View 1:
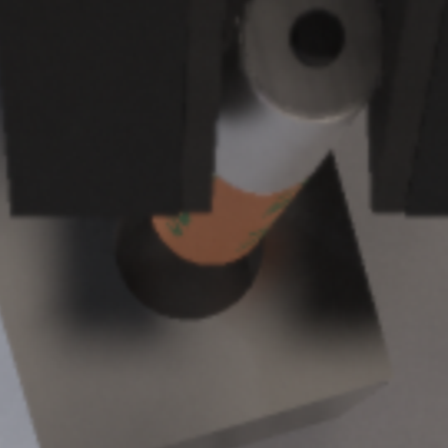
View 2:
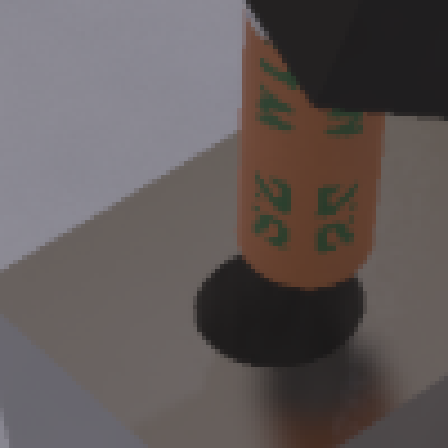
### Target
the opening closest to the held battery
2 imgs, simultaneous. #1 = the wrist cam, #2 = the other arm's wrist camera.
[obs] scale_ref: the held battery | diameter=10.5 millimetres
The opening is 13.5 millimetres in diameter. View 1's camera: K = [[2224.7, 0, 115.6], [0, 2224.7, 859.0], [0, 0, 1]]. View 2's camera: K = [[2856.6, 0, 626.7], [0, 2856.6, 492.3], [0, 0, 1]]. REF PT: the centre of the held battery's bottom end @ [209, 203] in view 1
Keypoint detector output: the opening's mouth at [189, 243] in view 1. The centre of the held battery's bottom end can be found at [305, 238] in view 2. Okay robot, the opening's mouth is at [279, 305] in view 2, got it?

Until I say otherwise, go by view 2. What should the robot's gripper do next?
Swing the held battery's rear end 6° left and 5° away from the camera, pivoting on its tip. Move the held battery 2.5 mm left. Then push it straight in.
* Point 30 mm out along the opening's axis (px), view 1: [201, 184]
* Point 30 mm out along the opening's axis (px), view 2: [244, 11]
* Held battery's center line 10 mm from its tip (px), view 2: [311, 150]
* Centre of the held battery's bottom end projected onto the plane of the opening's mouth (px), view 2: [312, 308]
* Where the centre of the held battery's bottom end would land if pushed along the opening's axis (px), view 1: [205, 218]
